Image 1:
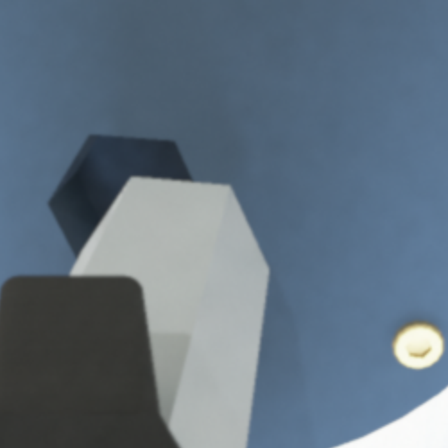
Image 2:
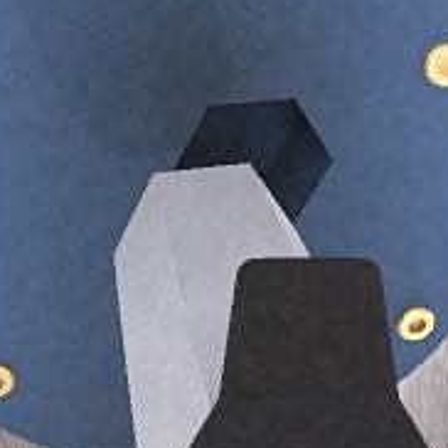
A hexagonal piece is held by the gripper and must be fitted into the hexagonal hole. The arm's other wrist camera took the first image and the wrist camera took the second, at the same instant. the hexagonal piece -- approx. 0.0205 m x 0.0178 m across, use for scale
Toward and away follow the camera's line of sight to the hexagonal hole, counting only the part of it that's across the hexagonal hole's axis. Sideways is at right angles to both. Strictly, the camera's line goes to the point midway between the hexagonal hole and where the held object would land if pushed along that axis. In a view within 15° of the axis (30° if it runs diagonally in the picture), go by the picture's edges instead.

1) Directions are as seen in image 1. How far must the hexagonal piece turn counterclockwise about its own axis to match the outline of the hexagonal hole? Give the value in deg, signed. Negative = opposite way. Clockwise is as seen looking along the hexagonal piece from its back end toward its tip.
0
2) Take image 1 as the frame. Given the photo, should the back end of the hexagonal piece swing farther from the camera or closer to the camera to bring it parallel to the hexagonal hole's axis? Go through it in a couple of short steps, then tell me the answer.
Tip at [175, 256]
10 mm back along its center line: [160, 299]
If it were straight, that would be at [162, 289]
The difference has a component of 9.5 px farther from the camera
At about 9.27 px/mm, that's 9.5 / 9.27 = 1.0 mm
Its back end leans asin(1.0 / 10) = 6° that way, so its tip points closer to the camera
Final answer: closer
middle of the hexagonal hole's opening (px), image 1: [127, 211]
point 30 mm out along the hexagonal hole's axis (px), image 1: [73, 298]
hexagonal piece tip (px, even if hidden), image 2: [205, 240]
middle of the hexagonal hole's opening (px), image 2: [252, 168]
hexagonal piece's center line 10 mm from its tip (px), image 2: [219, 282]
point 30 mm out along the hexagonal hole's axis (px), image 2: [307, 304]
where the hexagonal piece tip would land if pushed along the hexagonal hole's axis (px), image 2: [188, 176]
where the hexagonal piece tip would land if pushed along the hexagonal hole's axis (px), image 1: [191, 215]
